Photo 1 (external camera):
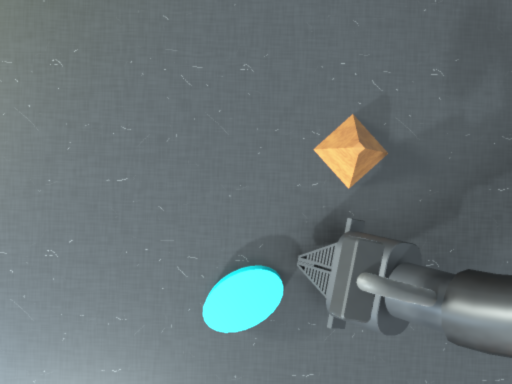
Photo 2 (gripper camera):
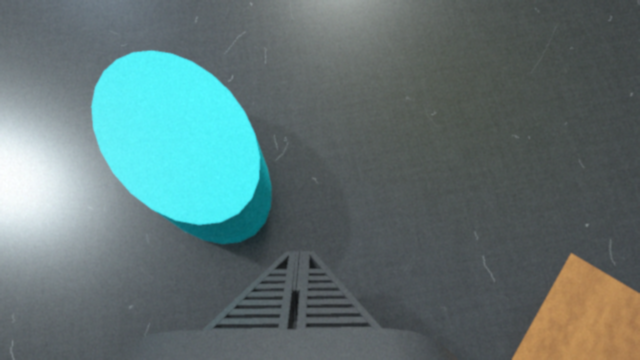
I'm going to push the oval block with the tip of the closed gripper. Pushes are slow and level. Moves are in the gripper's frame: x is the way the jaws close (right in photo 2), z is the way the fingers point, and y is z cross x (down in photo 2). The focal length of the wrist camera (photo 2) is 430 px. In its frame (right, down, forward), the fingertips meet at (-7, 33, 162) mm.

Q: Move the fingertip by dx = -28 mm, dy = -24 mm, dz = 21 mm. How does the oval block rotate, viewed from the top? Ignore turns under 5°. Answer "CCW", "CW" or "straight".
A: straight
